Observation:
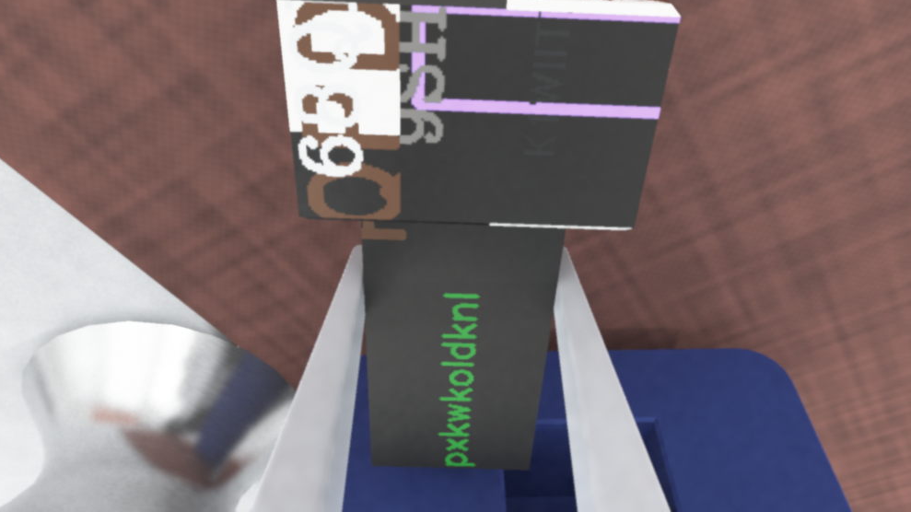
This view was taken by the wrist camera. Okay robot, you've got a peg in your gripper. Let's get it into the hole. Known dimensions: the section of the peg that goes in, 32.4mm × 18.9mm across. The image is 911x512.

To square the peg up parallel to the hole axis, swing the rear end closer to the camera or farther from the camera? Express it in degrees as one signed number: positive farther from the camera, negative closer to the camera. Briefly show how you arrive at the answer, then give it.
If it were straight, the peg would be seen about 34° from end-on
It's seen about 40° from end-on
Its rear end leans 40 - 34 = 6° farther from the camera, so its tip points closer to the camera
=> -6

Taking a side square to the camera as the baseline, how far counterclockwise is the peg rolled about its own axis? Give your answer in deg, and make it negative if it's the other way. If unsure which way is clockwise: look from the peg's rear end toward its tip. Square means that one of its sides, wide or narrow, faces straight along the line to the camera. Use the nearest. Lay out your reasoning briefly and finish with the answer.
Across its tip, its midline runs from (381, 433) to (519, 437)
Square to the camera, that would run from (381, 432) to (519, 439)
So it's rolled about 2° counterclockwise
=> 2

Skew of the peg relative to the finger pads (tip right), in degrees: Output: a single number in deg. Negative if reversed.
-2

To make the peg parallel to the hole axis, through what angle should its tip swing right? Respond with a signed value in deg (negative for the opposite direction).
1

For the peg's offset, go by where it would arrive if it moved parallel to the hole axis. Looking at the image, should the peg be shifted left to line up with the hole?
No

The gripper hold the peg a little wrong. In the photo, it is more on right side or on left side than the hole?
Left side

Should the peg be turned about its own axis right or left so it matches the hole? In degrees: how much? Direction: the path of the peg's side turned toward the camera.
1 degree right

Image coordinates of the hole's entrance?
(584, 465)

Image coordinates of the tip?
(450, 435)

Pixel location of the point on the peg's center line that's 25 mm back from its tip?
(455, 351)

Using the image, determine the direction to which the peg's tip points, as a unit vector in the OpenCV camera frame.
[-0.04, 0.82, 0.58]

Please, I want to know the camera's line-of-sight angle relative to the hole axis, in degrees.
33

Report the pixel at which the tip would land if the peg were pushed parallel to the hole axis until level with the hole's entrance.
(451, 462)

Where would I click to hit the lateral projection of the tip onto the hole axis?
(590, 438)
